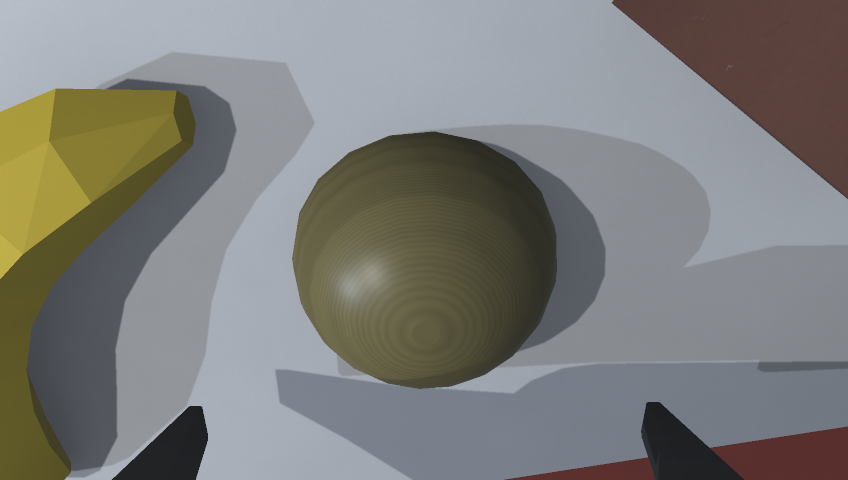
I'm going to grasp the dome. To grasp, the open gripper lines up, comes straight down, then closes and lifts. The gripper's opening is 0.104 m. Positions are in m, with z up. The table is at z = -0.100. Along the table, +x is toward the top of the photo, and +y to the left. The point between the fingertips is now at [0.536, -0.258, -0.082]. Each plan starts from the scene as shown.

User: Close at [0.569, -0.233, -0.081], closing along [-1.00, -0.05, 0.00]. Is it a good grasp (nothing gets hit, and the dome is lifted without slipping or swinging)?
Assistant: No

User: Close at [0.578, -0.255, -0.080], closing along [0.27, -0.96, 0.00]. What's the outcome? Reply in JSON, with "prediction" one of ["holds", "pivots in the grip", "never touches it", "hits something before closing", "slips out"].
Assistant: {"prediction": "slips out"}

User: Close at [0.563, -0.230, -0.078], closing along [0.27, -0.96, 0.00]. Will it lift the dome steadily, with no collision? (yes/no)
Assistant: no
